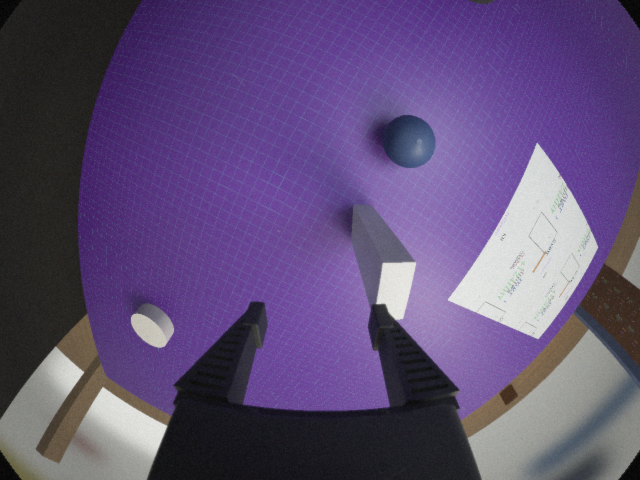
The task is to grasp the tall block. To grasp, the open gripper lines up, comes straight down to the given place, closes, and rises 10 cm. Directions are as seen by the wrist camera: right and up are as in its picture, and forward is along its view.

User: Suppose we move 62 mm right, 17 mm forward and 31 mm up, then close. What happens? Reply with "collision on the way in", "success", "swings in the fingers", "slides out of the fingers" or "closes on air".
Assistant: collision on the way in

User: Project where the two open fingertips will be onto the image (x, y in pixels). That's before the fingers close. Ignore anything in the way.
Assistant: (391, 246) and (464, 247)

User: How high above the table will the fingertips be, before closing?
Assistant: 86 mm
